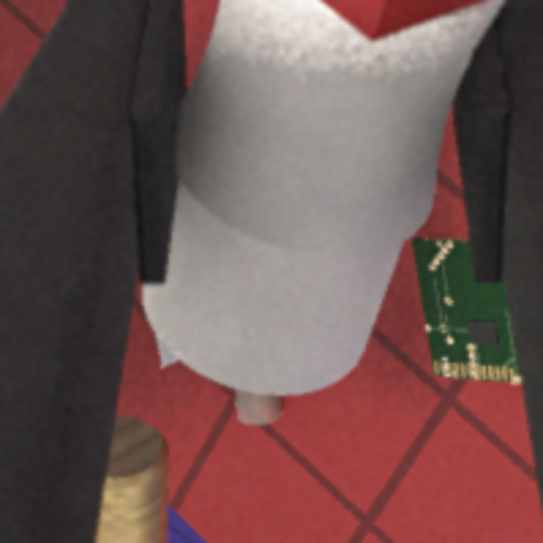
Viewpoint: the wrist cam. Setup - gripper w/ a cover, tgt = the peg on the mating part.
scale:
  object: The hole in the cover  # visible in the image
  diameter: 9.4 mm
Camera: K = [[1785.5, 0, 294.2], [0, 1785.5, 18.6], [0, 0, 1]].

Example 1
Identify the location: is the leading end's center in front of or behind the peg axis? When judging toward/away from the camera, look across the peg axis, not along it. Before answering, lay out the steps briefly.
Leading end at [255, 311], peg at [115, 446]
Gap along the axis ≈ 15.0 mm
Pushed straight on, it lands at [248, 458]
Its miss has a component of 10.8 px toward the viewer
Scale that way ≈ 8.5 px/mm
Offset = 10.8 / 8.5 = 1.3 mm
So: in front
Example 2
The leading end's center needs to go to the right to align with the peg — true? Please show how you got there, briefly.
Leading end at [255, 311], peg at [115, 446]
Gap along the axis ≈ 15.0 mm
Pushed straight on, it lands at [248, 458]
Its miss has a component of 132.4 px to the right
Scale that way ≈ 12.31 px/mm
Offset = 132.4 / 12.31 = 10.8 mm
So: no
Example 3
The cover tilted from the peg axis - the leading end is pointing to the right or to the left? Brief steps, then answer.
Leading end at [255, 311]
20 mm back along its center line: [318, 110]
If it were straight, that would be at [266, 88]
The difference has a component of 51.6 px to the right
At about 13.96 px/mm, that's 51.6 / 13.96 = 3.7 mm
Its rear end leans asin(3.7 / 20) = 11° that way, so its leading end points to the left
So: left
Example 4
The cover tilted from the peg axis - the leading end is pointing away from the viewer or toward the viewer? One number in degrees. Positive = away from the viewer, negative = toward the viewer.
6
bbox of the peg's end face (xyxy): [69, 415, 161, 478]
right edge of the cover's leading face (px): [365, 328]
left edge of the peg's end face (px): [70, 445]
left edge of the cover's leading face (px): [142, 293]
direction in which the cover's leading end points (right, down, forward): [-0.24, 0.80, 0.55]
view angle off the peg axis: 48°
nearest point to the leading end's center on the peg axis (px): [116, 298]
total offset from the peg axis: 10.8 mm
